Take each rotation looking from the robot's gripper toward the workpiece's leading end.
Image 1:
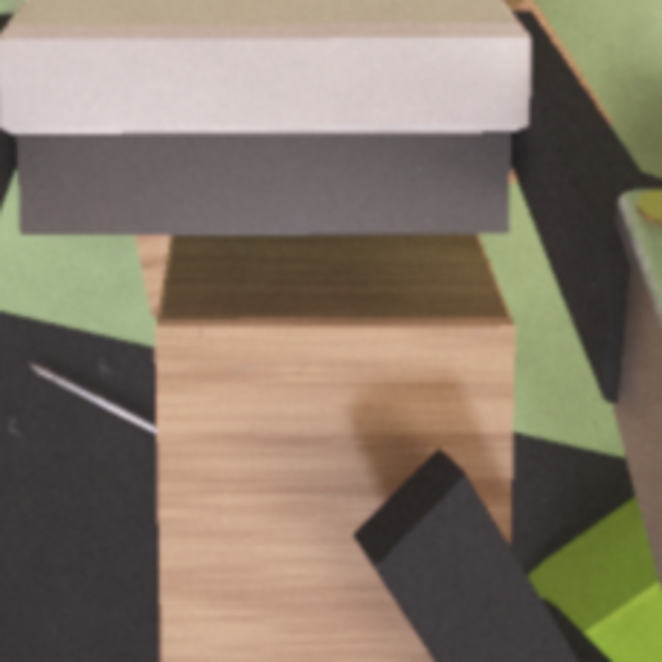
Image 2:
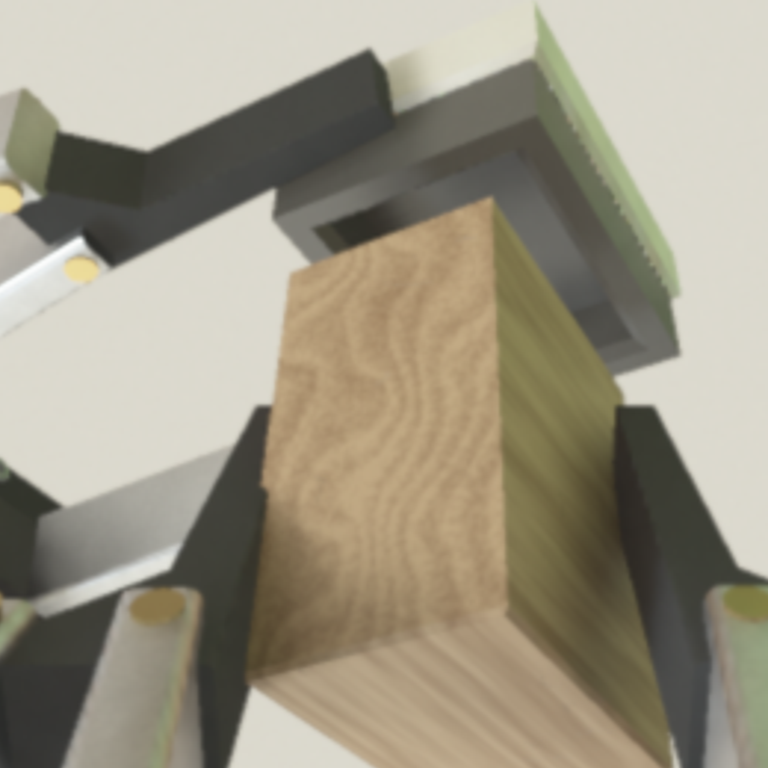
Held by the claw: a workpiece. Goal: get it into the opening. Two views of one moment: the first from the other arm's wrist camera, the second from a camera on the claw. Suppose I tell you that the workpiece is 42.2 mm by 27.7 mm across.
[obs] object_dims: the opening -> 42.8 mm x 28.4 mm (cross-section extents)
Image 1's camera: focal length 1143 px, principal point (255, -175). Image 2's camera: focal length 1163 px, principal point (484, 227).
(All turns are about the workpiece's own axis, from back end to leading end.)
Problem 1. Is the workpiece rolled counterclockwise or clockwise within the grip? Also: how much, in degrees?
27° counterclockwise

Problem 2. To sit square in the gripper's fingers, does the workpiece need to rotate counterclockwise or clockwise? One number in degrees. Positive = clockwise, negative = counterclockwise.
27

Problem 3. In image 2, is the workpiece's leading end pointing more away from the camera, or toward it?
away
